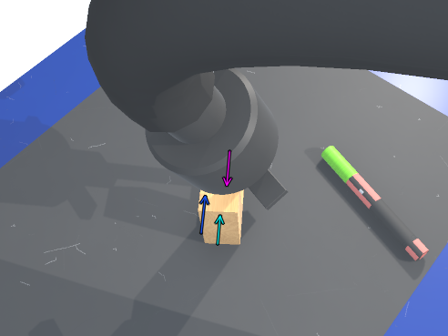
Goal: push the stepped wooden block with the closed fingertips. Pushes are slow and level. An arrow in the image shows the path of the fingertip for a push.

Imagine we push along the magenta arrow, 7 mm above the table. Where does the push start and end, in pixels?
From [229, 151] to [226, 185]

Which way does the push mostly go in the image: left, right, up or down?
down

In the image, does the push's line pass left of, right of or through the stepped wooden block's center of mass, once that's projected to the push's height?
Through it

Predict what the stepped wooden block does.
It slides along with almost no turn.
